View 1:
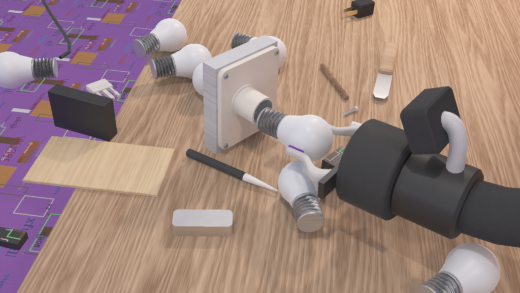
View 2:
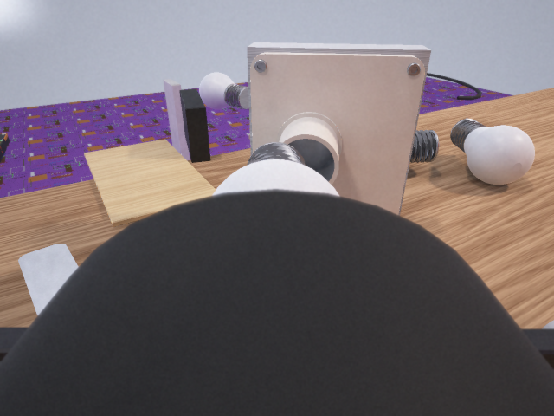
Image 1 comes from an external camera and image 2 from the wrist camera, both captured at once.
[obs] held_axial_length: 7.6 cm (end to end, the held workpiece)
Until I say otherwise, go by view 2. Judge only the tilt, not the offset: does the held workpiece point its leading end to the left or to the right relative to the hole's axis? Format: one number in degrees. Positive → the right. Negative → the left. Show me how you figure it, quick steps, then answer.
Leading end at [276, 169]
10 mm back along its center line: [276, 178]
If it were straight, that would be at [272, 179]
The difference has a component of 2.8 px to the right
At about 2.45 px/mm, that's 2.8 / 2.45 = 1.1 mm
Its rear end leans asin(1.1 / 10) = 6° that way, so its leading end points to the left
Answer: -6

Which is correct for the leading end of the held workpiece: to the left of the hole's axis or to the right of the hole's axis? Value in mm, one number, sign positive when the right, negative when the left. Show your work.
Leading end at [276, 169], hole at [305, 166]
Gap along the axis ≈ 12.5 mm
Pushed straight in, it lands at [279, 158]
Its miss has a component of 27.1 px to the left
Scale that way ≈ 2.17 px/mm
Offset = 27.1 / 2.17 = 12.5 mm
Answer: -12.5

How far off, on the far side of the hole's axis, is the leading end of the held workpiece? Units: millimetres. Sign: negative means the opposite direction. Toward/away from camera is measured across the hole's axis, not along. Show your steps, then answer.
View 2: leading end at [276, 169], hole at [305, 166]
View 1: leading end at [263, 119], hole at [263, 111]
Let g be the gap along the axis, d the offset away from view 2's camera, and s the offset to the right in view 2
s ≈ -12.5 mm
In view 2 it looks 3.2 mm out along the axis: 0.4 g + 0.91 d + 0.08 s = 3.2
In view 1 it looks 4.2 mm out along the axis: 0.83 g + 0.3 d + 0.47 s = 4.2
Solving: g = 12.4 mm, d = -0.9 mm
Answer: -0.9

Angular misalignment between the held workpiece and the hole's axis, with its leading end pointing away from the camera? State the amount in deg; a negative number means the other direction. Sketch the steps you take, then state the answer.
If it were straight, the held workpiece would be seen about 25° from end-on
It's seen about 21° from end-on
Its rear end leans 25 - 21 = 4° nearer to the camera, so its leading end points further from the camera
Answer: 4
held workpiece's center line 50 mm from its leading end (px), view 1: [305, 136]
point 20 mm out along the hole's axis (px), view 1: [277, 120]
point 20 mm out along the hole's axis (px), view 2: [302, 185]
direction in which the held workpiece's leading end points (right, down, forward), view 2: [0.00, -0.45, 0.89]
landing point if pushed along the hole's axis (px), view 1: [254, 113]
